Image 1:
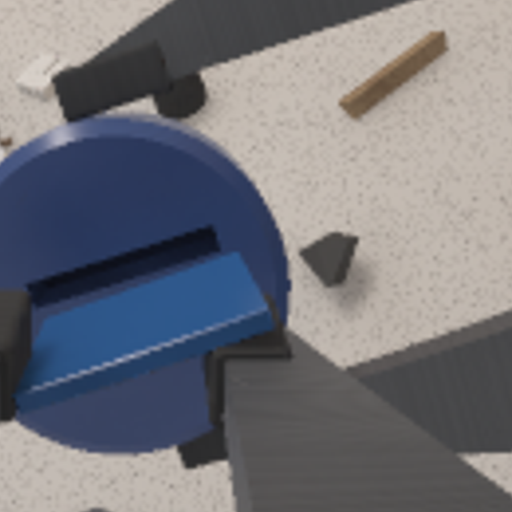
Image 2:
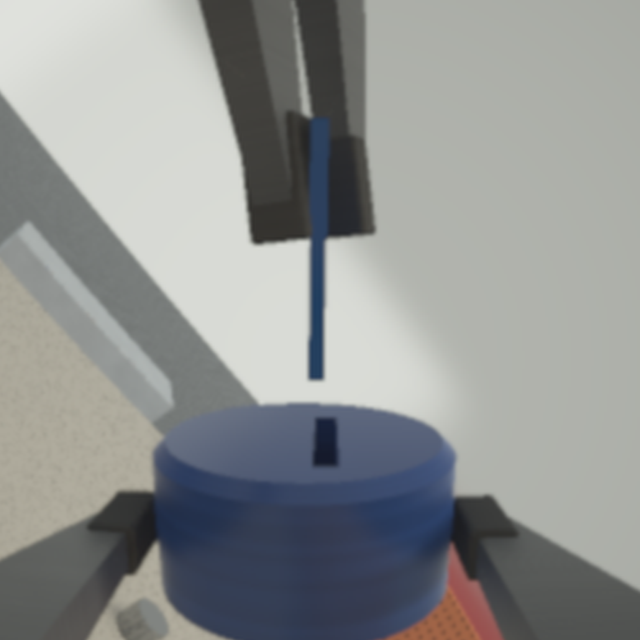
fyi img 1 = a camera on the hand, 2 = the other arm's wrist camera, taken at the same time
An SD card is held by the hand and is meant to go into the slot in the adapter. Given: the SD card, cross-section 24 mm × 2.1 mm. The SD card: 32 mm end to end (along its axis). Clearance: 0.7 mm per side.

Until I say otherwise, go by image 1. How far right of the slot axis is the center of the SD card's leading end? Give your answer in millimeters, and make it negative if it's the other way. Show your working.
Leading end at [144, 293], slot at [122, 267]
Gap along the axis ≈ 12.2 mm
Pushed straight in, it lands at [147, 273]
Its miss has a component of 24.4 px right
Scale that way ≈ 7.76 px/mm
Offset = 24.4 / 7.76 = 3.1 mm
So: +3.1
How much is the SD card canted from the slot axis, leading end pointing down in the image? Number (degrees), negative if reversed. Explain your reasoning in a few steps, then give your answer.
Leading end at [144, 293]
30 mm back along its center line: [143, 358]
If it were straight, that would be at [133, 364]
The difference has a component of 6.1 px up in the image
At about 10.64 px/mm, that's 6.1 / 10.64 = 0.6 mm
Its rear end leans asin(0.6 / 30) = 1° that way, so its leading end points down in the image
So: +1
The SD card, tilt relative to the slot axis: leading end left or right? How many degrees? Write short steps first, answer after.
Leading end at [144, 293]
30 mm back along its center line: [143, 358]
If it were straight, that would be at [133, 364]
The difference has a component of 9.7 px right
At about 11.17 px/mm, that's 9.7 / 11.17 = 0.9 mm
Its rear end leans asin(0.9 / 30) = 2° that way, so its leading end points left
So: Left, 2°
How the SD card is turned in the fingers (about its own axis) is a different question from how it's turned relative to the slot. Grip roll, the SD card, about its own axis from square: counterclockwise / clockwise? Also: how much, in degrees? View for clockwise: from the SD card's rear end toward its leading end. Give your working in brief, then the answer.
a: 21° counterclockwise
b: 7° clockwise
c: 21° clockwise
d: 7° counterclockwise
Across its leading end, its midline runs from [48, 326] to [240, 258]
Square in the fingers, that would run from [42, 291] to [246, 294]
So it's rolled about 21° counterclockwise
So: a
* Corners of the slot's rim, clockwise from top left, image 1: [25, 284], [212, 224], [221, 250], [34, 309]
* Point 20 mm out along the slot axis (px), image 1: [113, 302]
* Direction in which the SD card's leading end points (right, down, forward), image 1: [-0.01, -0.02, 1.00]
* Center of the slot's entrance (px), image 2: [325, 439]
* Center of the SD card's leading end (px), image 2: [315, 361]
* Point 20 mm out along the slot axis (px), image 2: [327, 303]
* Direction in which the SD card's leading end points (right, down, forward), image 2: [-0.02, 0.98, 0.21]
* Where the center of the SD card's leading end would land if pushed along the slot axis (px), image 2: [314, 444]
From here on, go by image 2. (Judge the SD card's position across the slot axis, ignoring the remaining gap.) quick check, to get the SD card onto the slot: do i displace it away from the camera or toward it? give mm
away from the camera, 2.8 mm
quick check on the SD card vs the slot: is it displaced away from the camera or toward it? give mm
toward the camera, 2.8 mm
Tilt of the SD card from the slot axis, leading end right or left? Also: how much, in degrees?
Left, 1°
